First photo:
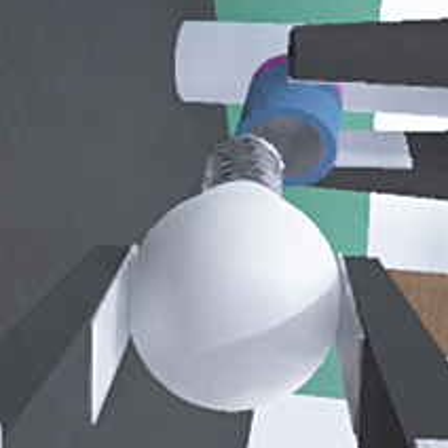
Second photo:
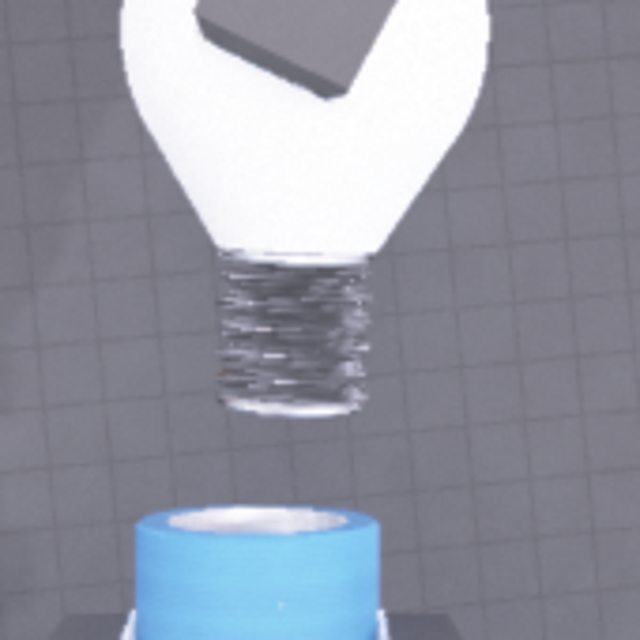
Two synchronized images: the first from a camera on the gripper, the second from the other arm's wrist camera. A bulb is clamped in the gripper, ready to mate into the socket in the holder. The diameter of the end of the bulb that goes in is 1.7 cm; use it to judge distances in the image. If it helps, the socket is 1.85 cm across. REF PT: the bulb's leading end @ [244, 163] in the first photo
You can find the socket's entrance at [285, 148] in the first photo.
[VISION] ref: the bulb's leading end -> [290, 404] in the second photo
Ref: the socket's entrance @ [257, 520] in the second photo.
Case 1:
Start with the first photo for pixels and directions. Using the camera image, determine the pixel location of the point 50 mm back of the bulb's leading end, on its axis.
[230, 346]
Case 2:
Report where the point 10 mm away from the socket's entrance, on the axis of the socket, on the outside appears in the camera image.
[279, 175]
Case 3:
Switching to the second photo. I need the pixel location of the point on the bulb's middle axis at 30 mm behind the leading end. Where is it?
[301, 125]
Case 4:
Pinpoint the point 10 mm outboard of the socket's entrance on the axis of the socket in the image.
[257, 422]
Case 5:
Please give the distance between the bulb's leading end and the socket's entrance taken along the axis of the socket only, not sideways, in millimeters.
11 mm
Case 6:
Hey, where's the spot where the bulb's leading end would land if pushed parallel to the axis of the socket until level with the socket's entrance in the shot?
[290, 510]
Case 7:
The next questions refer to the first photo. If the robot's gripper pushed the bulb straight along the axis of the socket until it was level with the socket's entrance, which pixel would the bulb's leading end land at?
[252, 132]
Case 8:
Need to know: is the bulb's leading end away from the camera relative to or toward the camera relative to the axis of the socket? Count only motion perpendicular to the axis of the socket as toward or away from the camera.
toward
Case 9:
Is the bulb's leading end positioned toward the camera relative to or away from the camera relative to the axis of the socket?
toward
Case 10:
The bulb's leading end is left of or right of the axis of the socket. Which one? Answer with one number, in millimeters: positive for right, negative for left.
-8
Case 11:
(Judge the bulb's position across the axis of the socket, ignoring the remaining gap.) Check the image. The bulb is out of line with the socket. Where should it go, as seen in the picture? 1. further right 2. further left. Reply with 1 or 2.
1
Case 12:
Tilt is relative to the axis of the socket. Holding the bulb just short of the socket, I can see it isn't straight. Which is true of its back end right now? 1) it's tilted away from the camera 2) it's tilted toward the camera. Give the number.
2
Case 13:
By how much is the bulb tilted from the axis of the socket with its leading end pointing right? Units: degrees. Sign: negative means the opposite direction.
-6
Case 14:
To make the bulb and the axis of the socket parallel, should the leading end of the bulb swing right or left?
right
